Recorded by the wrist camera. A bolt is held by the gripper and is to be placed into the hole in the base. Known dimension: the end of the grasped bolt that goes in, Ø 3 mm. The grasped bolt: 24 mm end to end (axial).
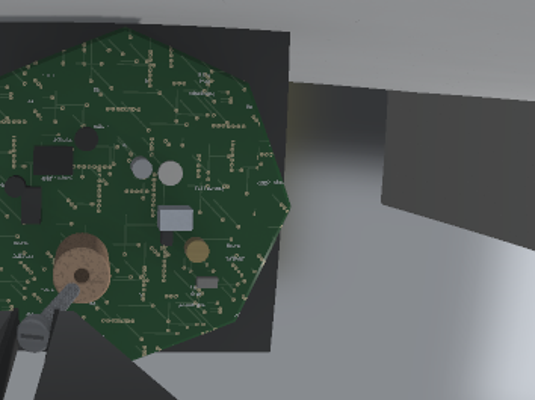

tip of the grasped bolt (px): [72, 289]
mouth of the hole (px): [81, 276]
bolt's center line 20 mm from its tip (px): [40, 326]
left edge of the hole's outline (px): [73, 276]
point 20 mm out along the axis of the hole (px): [81, 303]
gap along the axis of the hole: 20.2 mm
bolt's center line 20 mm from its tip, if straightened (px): [70, 324]
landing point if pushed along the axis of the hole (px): [74, 263]
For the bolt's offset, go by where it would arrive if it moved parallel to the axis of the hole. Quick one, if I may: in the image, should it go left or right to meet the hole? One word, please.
right
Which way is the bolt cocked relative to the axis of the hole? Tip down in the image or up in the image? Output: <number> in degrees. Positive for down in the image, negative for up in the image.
-1.7
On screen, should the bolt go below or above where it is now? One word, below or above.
below
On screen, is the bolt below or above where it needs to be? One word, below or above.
above
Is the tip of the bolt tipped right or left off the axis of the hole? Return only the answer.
right
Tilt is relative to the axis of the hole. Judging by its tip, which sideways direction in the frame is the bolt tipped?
Right
